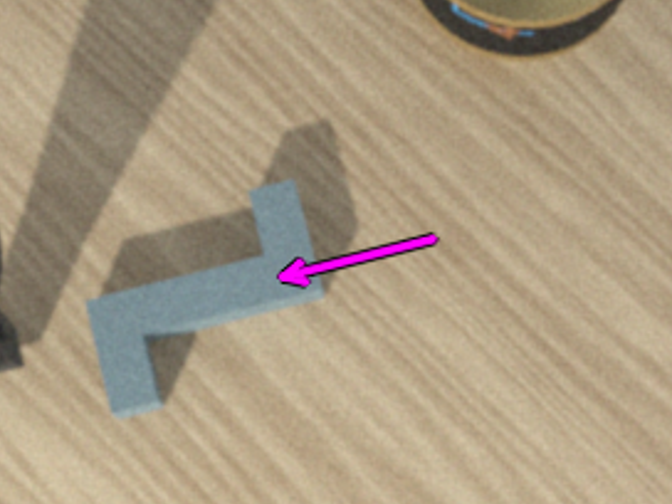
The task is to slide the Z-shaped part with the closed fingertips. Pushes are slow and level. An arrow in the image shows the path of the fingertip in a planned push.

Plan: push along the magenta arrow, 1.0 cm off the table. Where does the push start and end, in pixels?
From (433, 239) to (283, 276)

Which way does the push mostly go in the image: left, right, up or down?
left

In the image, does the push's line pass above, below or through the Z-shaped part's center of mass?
Through it

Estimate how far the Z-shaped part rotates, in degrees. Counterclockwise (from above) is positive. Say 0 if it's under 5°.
0
